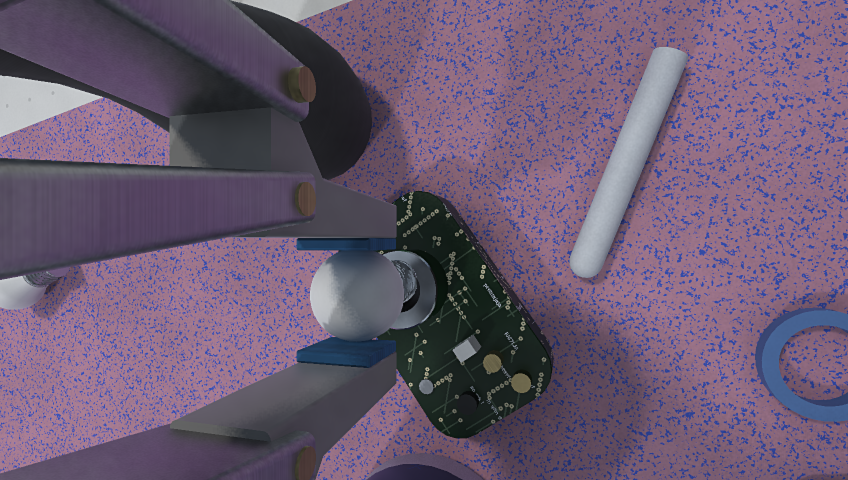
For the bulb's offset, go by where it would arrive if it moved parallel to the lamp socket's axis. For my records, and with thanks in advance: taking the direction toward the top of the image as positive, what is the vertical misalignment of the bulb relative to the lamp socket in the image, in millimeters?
+2 mm
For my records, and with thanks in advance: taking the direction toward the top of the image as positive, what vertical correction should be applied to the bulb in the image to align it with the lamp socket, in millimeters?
-2 mm
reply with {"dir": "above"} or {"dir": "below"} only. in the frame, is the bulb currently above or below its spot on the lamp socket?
{"dir": "above"}
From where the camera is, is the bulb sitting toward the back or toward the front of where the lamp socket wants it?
front
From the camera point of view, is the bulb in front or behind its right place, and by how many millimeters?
In front, 4 mm
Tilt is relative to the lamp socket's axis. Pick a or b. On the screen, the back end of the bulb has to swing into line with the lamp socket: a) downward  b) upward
b
